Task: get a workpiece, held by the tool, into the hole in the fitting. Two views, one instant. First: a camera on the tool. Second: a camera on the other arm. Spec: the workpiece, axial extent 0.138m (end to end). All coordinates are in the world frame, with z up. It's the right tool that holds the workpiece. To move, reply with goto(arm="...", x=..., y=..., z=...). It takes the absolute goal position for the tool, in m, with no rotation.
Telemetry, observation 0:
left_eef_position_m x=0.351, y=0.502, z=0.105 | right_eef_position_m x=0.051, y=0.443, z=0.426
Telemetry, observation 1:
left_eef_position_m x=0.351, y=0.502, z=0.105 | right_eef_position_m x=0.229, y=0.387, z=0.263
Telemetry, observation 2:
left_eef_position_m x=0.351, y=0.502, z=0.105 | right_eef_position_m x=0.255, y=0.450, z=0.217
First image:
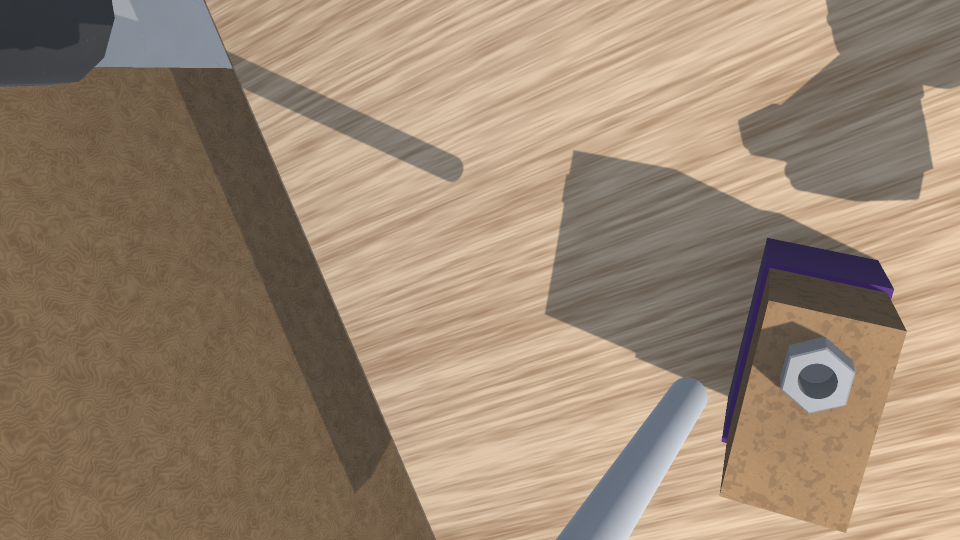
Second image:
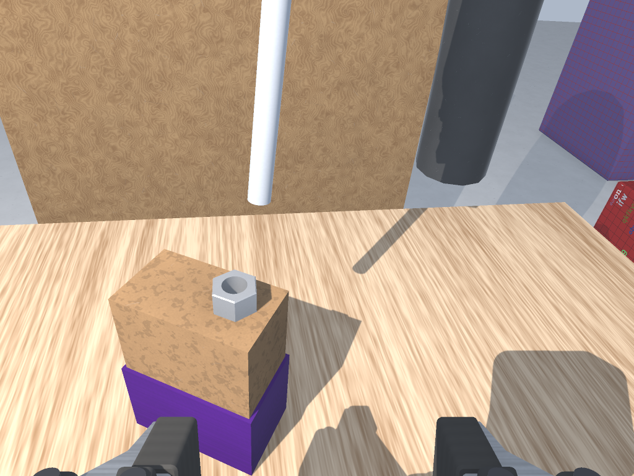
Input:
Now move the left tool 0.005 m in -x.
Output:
goto(arm="left", x=0.346, y=0.502, z=0.105)
